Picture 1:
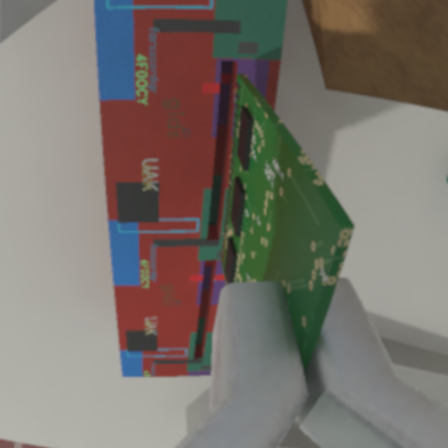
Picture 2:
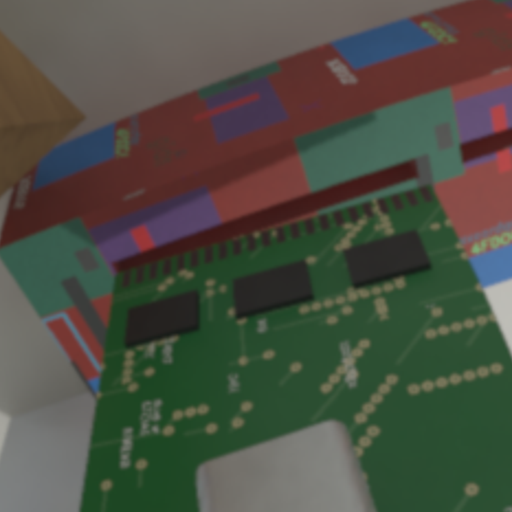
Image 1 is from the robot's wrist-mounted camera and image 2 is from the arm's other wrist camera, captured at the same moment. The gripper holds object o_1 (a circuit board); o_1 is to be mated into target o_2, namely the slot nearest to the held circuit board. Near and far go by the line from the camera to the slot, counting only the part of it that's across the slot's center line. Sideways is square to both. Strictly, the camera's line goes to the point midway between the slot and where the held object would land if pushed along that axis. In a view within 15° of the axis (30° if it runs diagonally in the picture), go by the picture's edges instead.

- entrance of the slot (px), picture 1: (221, 160)
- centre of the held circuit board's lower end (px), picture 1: (232, 176)
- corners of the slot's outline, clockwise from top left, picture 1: (221, 60), (238, 61), (219, 240), (206, 240)
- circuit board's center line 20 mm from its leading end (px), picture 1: (251, 229)
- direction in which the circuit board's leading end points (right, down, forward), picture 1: [-0.01, -0.53, 0.85]
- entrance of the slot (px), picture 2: (265, 218)
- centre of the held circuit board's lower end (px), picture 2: (270, 232)
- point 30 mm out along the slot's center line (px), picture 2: (307, 364)
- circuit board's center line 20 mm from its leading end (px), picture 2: (285, 334)
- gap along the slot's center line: 6.1 mm
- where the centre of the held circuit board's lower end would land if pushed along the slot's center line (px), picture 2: (263, 209)
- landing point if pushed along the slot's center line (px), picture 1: (228, 161)
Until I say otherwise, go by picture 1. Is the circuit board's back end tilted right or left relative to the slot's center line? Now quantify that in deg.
1.5° right
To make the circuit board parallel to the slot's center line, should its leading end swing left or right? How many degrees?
1.5° right
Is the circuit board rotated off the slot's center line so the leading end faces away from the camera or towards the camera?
away
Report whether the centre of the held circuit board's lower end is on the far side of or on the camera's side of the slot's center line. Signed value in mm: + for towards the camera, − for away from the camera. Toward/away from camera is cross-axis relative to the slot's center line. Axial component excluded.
-0.7
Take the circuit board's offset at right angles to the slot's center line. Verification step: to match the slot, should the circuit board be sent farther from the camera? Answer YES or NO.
NO
